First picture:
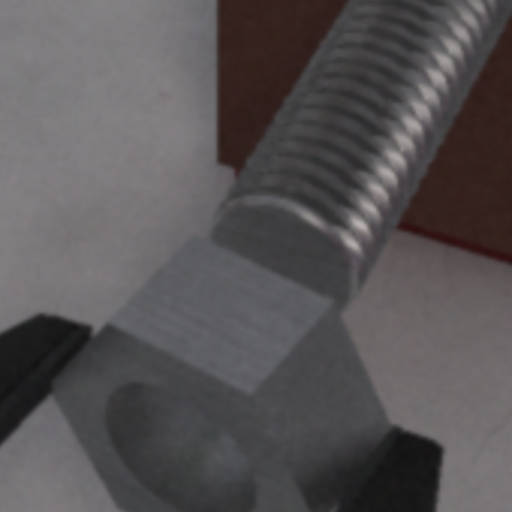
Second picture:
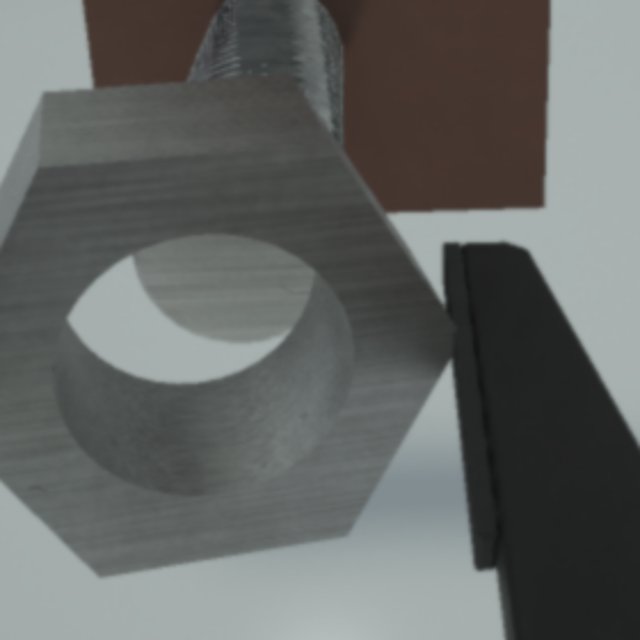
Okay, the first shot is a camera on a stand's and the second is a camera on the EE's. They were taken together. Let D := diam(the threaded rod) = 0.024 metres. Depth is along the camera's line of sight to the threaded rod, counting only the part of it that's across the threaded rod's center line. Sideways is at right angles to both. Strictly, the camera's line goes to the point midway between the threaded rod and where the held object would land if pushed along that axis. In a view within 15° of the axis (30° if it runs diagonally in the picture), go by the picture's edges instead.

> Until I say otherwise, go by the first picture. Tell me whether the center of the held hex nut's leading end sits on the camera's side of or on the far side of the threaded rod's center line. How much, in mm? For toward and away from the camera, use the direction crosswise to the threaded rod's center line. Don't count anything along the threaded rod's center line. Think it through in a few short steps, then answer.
The first picture: leading end at (262, 365), threaded rod at (281, 265)
The second picture: leading end at (188, 272), threaded rod at (237, 254)
Let g be the gap along the axis, d the offset away from the first picture's camera, and s the offset to the right in the first picture
s ≈ 4.7 mm
In the first picture it looks 13.4 mm out along the axis: 0.75 g + 0.67 d - 0.01 s = 13.4
In the second picture it looks 2.5 mm out along the axis: 0.41 g - 0.91 d - 0.09 s = 2.5
Solving: g = 14.8 mm, d = 3.5 mm
=> Far side, 3.5 mm
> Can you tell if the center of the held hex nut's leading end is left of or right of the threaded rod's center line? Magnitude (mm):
Right, 4.7 mm
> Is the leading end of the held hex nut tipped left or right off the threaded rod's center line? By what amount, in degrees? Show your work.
Leading end at (262, 365)
20 mm back along its center line: (181, 454)
If it were straight, that would be at (205, 464)
The difference has a component of 26.2 px left
At about 7.43 px/mm, that's 26.2 / 7.43 = 3.5 mm
Its tail end leans asin(3.5 / 20) = 10° that way, so its leading end points right
=> Right, 10°
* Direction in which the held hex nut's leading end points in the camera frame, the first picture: [0.51, -0.67, 0.54]
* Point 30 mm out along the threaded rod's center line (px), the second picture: (213, 390)
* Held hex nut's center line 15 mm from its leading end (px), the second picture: (203, 341)
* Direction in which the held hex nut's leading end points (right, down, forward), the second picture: [-0.28, -0.41, 0.87]
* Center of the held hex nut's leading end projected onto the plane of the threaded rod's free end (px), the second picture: (203, 215)
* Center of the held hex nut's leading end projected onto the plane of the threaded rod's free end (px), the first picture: (301, 295)
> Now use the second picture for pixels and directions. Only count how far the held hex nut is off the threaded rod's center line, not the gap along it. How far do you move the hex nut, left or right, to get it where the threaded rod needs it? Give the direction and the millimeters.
4.5 mm right
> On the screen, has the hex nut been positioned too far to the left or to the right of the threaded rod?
It has been positioned too far to the left.
